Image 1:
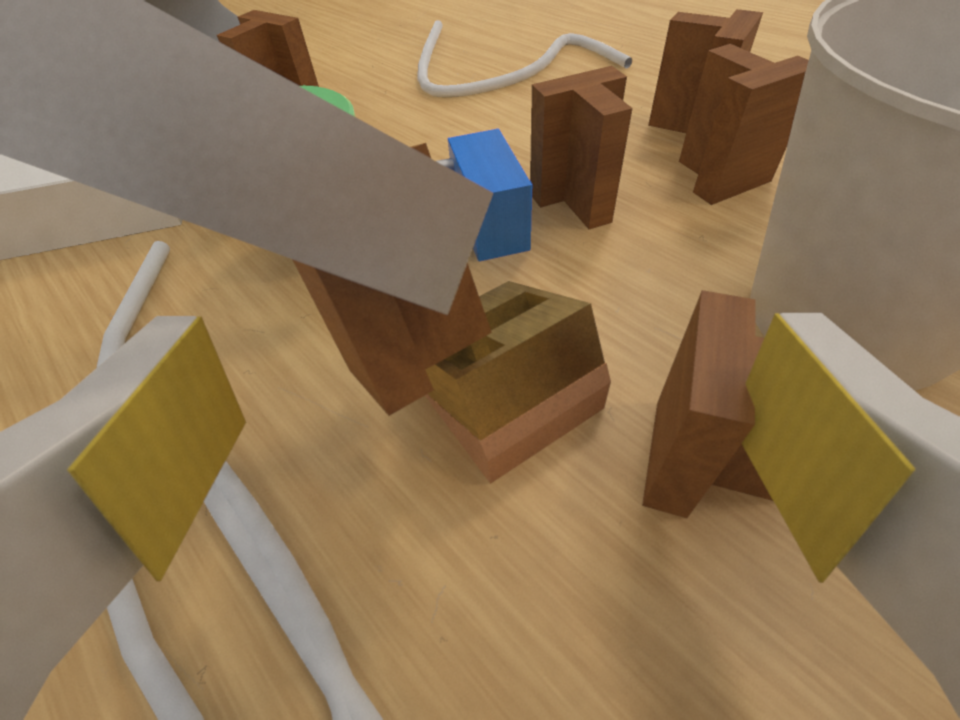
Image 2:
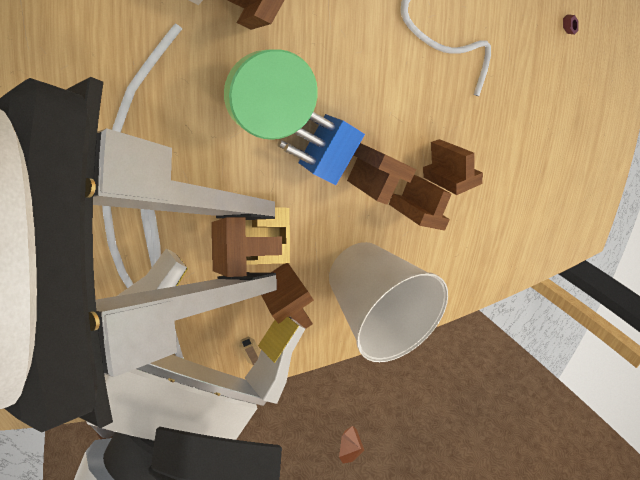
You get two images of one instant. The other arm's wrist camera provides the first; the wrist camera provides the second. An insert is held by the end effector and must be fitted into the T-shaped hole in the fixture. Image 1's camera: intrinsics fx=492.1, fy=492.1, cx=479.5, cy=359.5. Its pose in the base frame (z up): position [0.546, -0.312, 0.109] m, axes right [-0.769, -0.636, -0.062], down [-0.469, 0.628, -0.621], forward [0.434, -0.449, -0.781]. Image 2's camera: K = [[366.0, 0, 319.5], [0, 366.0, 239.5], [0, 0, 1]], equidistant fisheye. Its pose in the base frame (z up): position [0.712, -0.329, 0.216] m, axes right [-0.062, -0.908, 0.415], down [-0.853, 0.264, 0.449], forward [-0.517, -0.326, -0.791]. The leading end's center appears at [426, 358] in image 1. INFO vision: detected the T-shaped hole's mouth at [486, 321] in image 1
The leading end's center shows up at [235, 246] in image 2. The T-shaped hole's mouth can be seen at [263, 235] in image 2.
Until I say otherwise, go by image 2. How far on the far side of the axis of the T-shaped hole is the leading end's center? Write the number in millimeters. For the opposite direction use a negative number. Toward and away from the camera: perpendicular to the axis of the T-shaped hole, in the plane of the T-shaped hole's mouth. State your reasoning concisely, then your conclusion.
Image 2: leading end at [235, 246], T-shaped hole at [263, 235]
Image 1: leading end at [426, 358], T-shaped hole at [486, 321]
Let g be the gap along the axis, d the offset away from image 2's camera, and s the offset downward in image 2
s ≈ 5.9 mm
In image 2 it looks -17.4 mm out along the axis: 0.32 g + 0.95 d - 0.04 s = -17.4
In image 1 it looks -3.1 mm out along the axis: 0.92 g + 0.15 d - 0.35 s = -3.1
Solving: g = 1.9 mm, d = -18.7 mm
So: -18.7
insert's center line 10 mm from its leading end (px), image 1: [409, 317]
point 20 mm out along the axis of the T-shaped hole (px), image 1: [459, 243]
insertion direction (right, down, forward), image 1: [0.31, 0.84, 0.44]
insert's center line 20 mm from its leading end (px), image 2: [244, 246]
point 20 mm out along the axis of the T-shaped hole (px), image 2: [274, 234]
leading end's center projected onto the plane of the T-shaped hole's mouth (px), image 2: [234, 246]
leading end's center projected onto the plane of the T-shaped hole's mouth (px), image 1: [429, 366]

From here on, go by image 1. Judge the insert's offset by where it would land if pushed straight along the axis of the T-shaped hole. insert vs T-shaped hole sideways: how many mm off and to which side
15.7 mm, left
